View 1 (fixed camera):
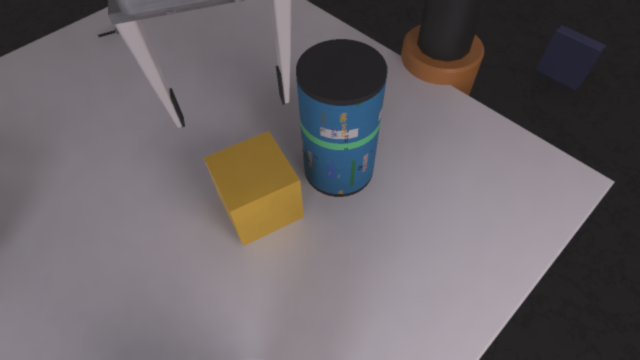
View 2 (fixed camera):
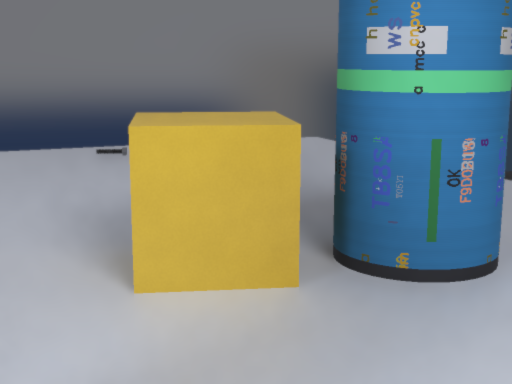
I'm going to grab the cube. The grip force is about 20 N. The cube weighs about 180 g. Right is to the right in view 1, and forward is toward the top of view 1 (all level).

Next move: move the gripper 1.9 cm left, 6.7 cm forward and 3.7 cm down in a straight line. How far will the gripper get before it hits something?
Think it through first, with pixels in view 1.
Path of the gripper's tip: (233, 111) to (228, 84)
Height above the table: 11.3 cm to 7.7 cm
Nothing is in the way.
Answer: All the way
